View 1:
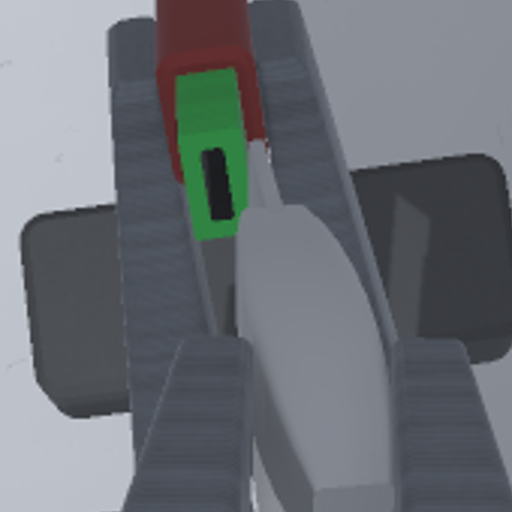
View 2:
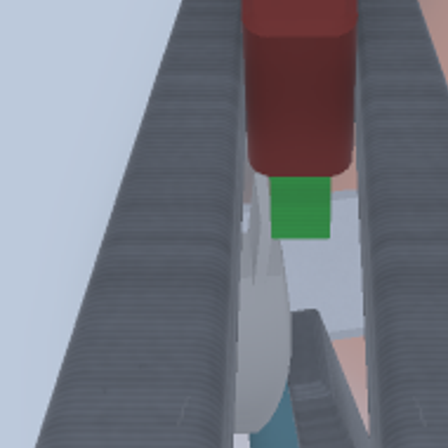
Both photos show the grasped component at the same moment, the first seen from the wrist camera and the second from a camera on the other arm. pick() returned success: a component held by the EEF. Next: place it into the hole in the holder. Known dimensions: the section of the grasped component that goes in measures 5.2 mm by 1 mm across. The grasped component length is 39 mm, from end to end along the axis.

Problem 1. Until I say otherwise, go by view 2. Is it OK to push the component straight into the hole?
No. Tilt the component's tail end 4.9 degrees right, pivoting on its tip. Turn it 7.2 degrees counterclockwise, as seen from its tail end. Shift the component 3.0 mm right and 5.1 mm to the near side. Then push it straight in.
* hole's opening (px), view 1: (217, 184)
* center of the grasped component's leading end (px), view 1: (255, 173)
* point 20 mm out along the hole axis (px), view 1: (226, 333)
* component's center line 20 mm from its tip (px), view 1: (299, 329)
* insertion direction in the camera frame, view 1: [-0.05, -0.52, 0.85]
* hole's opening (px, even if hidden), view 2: (300, 191)
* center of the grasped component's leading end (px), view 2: (263, 197)
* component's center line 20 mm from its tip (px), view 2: (249, 318)
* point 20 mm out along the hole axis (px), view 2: (301, 320)
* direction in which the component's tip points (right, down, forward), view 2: [0.06, -0.69, -0.72]
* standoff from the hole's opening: 8.4 mm
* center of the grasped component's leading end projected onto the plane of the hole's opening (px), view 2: (261, 139)
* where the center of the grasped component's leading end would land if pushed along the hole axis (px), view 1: (250, 117)
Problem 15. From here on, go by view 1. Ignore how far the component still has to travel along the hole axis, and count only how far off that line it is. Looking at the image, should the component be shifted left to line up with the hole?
Yes
